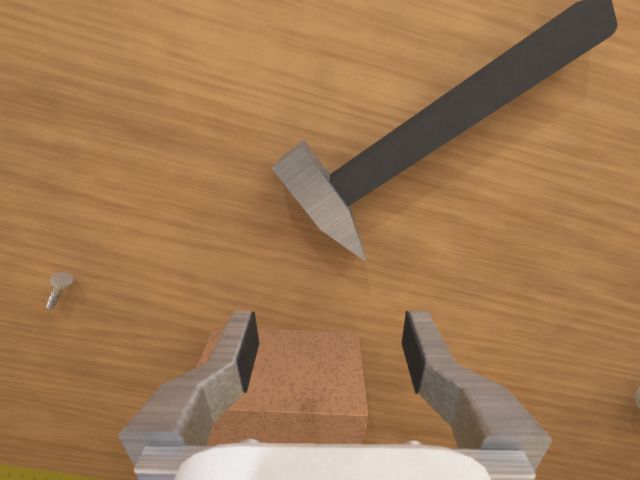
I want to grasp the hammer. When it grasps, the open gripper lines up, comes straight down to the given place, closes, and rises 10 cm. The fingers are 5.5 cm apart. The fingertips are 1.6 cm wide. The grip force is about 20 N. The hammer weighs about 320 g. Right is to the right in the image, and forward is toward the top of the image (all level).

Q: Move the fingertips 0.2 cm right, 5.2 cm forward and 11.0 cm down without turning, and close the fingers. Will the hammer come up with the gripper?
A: No.

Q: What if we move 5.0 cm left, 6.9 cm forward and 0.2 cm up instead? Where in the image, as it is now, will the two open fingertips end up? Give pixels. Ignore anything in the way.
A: (52, 141) and (250, 137)

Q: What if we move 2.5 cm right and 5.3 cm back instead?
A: (322, 415) and (444, 416)

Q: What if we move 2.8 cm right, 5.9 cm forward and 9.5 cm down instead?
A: (331, 128) and (430, 126)

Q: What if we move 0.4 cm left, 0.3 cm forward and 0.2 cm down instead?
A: (247, 316) and (392, 315)

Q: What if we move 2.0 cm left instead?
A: (205, 326) and (350, 326)

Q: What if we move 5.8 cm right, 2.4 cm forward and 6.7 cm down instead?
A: (387, 204) and (493, 203)
